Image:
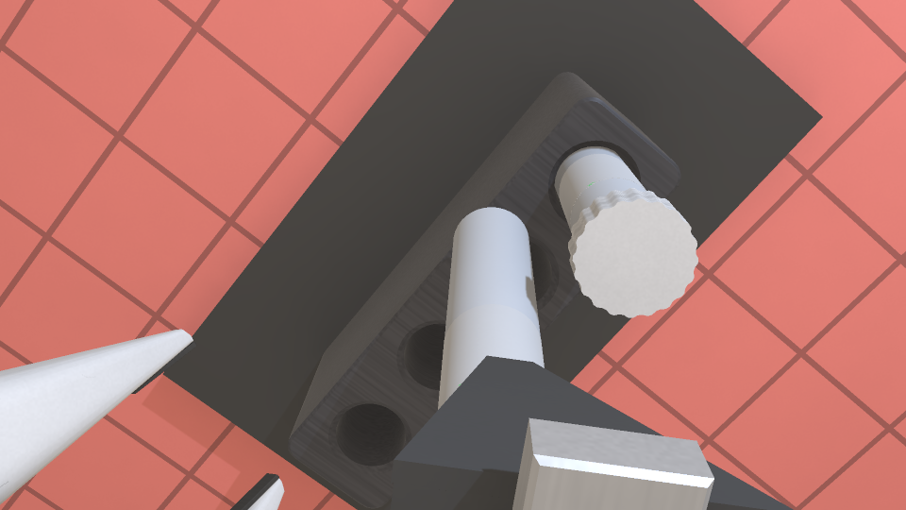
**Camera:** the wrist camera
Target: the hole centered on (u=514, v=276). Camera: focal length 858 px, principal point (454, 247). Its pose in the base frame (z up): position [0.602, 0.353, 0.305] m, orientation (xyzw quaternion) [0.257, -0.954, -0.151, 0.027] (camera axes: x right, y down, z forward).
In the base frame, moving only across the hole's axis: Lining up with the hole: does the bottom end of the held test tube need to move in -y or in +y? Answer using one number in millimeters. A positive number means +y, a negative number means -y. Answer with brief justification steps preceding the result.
Move right ≈ 5.5 mm, along [-0.81, -0.59, 0.00]
Move away from the camera ≈ 13.7 mm, along [-0.59, 0.81, 0.00]
y: 5.5 × -0.59 + 13.7 × 0.81 = 7.9 mm
Answer: 7.9
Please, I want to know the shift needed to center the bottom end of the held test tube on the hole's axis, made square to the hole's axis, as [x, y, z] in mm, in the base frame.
[-12.5, 7.9, 0.0]
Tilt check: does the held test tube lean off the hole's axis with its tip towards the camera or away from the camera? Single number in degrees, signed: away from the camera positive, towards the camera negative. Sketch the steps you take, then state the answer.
Tip at (491, 241)
50 mm back along its center line: (492, 331)
If it were straight, that would be at (494, 310)
The difference has a component of 21.8 px away from the camera
At about 4.32 px/mm, that's 21.8 / 4.32 = 5.0 mm
Its rear end leans asin(5.0 / 50) = 6° that way, so its tip points towards the camera
Answer: -6
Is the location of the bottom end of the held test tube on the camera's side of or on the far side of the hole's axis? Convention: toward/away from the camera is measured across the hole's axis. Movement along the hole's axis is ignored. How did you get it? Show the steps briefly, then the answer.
Tip at (491, 241), hole at (514, 276)
Gap along the axis ≈ 8.9 mm
Pushed straight in, it lands at (490, 231)
Its miss has a component of 46.5 px towards the camera
Scale that way ≈ 3.38 px/mm
Offset = 46.5 / 3.38 = 13.8 mm
Answer: Camera's side
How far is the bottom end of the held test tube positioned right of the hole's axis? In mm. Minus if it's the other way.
-5.5
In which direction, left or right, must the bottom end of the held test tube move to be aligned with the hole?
Right
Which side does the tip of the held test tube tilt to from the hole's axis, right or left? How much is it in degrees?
Right, 1°
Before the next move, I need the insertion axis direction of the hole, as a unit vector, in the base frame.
[0.00, 0.00, -1.00]
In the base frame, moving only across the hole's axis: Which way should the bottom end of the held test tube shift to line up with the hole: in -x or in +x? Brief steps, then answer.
Move right ≈ 5.5 mm, along [-0.81, -0.59, 0.00]
Move away from the camera ≈ 13.7 mm, along [-0.59, 0.81, 0.00]
x: 5.5 × -0.81 + 13.7 × -0.59 = -12.5 mm
Answer: -x
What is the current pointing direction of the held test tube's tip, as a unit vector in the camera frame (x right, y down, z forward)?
[0.03, -0.40, 0.92]
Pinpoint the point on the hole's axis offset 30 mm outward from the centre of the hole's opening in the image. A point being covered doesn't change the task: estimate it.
(519, 316)
